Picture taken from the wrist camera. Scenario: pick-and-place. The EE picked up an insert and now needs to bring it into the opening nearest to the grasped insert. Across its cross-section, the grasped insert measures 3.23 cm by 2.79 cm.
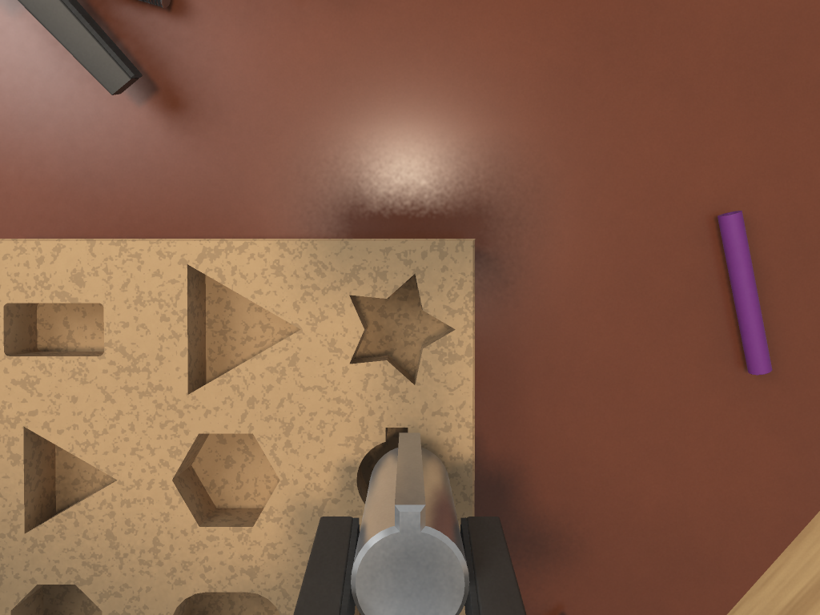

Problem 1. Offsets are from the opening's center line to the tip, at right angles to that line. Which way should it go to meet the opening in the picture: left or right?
Left
